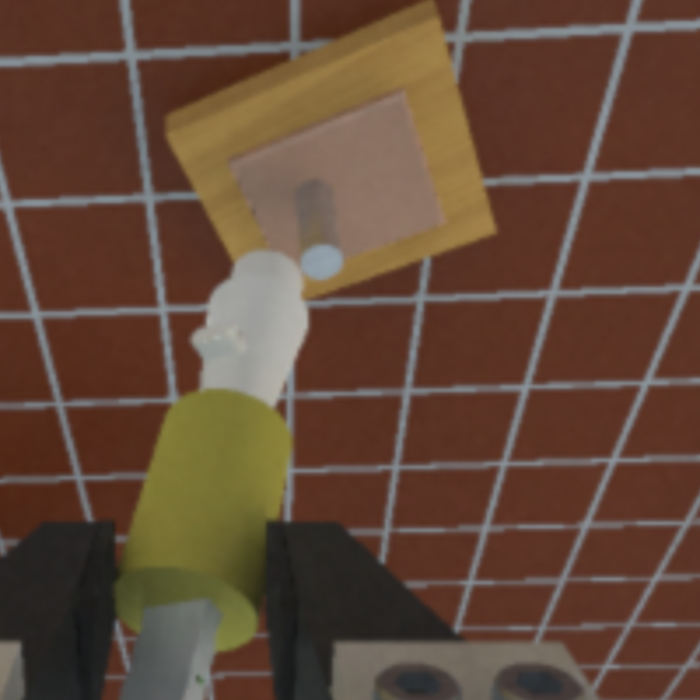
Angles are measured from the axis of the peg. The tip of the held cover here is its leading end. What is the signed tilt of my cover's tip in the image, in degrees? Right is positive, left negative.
11°
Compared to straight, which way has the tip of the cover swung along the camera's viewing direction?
Away from the camera
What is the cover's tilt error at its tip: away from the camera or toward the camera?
The tip is off by 2° away from the camera.
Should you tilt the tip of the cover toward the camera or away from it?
toward
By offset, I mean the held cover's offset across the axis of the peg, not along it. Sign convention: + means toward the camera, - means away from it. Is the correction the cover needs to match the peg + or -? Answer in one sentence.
The correction is -.
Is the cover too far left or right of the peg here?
left
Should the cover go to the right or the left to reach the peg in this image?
The right
